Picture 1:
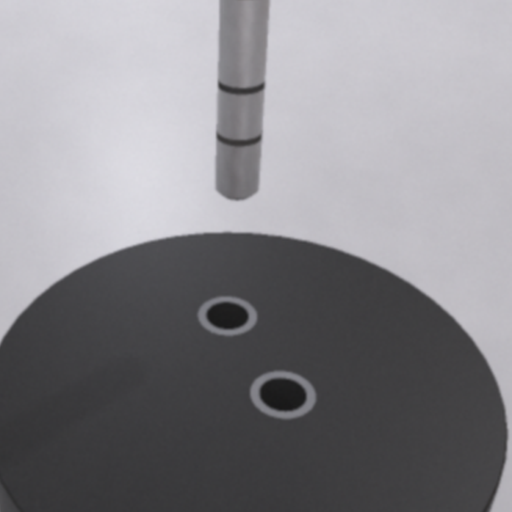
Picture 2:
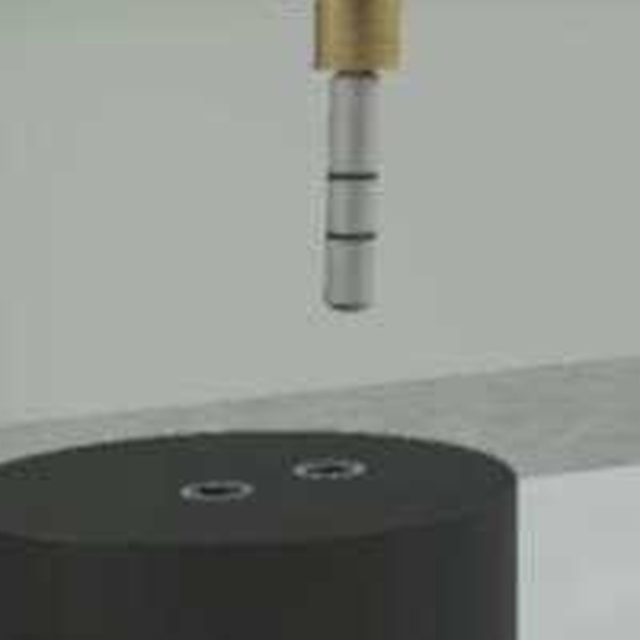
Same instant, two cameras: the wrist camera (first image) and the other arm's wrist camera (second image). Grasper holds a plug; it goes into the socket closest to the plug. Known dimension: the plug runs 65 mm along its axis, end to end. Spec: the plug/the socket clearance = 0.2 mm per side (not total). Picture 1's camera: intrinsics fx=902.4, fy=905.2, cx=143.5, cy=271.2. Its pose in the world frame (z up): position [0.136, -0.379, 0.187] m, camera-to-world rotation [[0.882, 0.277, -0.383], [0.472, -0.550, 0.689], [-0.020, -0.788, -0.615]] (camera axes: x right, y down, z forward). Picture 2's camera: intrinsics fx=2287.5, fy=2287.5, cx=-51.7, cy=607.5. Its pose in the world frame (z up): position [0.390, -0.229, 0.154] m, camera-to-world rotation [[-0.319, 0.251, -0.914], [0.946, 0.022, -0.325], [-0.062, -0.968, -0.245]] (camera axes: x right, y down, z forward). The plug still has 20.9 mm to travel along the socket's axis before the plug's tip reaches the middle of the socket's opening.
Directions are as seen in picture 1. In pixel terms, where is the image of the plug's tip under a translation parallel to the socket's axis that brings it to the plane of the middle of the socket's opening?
(231, 304)
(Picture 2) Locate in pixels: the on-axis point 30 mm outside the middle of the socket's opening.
(324, 239)
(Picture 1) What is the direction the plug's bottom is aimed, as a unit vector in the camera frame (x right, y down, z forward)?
[0.02, 0.82, 0.57]
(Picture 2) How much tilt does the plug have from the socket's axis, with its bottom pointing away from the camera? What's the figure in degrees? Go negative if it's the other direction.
-1
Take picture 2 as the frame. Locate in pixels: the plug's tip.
(348, 309)
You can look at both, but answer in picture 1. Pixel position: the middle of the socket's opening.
(227, 315)
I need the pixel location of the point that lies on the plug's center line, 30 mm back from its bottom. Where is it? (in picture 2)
(355, 70)
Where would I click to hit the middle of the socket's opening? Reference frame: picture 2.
(329, 469)
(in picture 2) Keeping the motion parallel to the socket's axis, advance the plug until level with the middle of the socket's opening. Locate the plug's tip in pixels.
(351, 468)
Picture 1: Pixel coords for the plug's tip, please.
(236, 192)
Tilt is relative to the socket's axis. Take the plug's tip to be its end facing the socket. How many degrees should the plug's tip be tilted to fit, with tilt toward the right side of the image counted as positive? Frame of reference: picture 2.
3°
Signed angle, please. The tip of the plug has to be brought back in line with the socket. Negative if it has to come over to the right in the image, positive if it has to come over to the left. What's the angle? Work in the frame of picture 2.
-3°
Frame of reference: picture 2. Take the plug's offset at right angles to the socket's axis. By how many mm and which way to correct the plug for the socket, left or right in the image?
2.9 mm left
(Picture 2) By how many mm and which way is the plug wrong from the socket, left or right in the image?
2.9 mm right
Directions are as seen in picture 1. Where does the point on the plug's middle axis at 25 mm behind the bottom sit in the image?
(243, 22)
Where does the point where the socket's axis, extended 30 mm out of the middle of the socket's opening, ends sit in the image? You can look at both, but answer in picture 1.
(235, 147)
